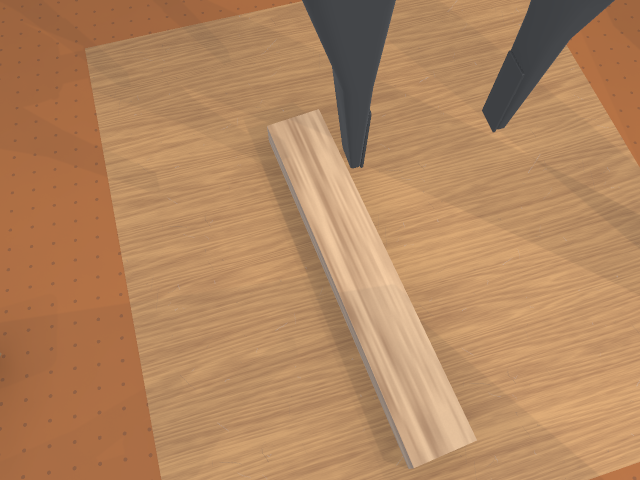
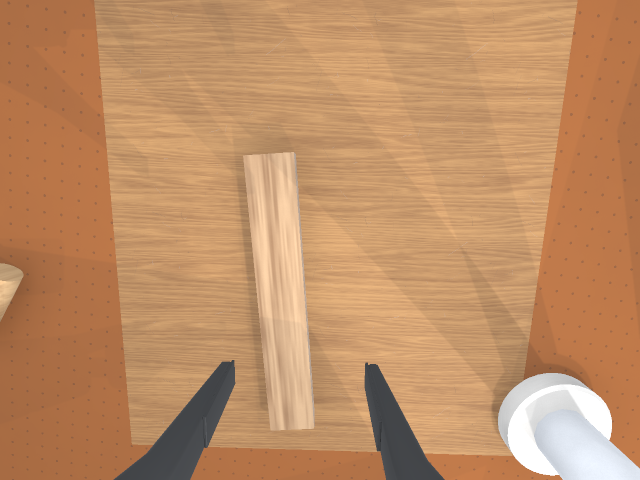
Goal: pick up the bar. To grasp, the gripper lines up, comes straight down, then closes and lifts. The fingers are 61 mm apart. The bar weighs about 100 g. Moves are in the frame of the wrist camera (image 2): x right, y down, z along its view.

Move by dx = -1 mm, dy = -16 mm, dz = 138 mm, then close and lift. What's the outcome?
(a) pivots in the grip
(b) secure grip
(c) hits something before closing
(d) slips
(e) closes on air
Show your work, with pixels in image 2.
Open fingertips: (273, 292) and (342, 293)
Their height above the table: -3 mm
Way in: a finger hits the bar at (269, 307).
Answer: c

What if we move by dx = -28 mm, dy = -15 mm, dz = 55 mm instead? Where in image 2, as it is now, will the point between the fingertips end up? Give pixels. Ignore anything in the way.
(260, 314)

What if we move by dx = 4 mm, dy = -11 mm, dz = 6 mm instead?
(307, 346)

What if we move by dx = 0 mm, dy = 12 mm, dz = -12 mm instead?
(298, 410)

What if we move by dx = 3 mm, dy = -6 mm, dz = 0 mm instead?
(306, 359)

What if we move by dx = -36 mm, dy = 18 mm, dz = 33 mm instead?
(239, 380)

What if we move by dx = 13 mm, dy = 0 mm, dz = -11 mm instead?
(327, 383)

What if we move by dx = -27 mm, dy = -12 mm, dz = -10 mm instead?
(237, 354)

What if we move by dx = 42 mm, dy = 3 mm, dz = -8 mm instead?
(391, 388)
